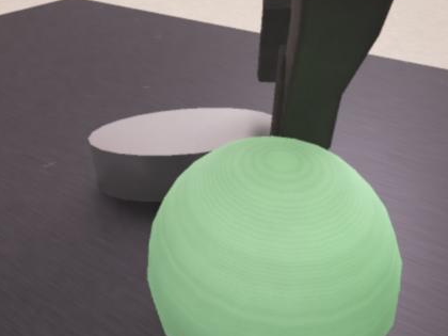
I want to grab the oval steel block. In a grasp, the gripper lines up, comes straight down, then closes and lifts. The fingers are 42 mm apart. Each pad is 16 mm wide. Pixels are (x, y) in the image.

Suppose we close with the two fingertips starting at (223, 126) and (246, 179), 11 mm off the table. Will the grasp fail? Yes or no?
No
